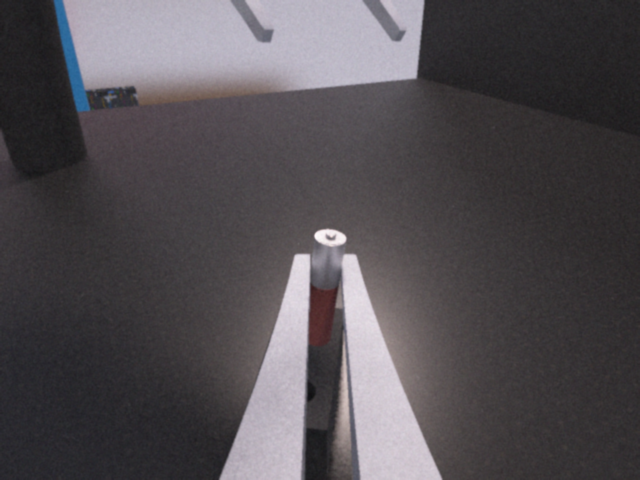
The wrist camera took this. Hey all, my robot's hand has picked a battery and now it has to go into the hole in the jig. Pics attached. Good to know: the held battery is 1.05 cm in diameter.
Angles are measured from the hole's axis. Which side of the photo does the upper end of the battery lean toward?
The right.

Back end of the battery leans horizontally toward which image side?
Right

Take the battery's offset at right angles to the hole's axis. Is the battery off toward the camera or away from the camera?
toward the camera

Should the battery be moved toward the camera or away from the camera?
away from the camera

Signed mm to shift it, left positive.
6.4 mm
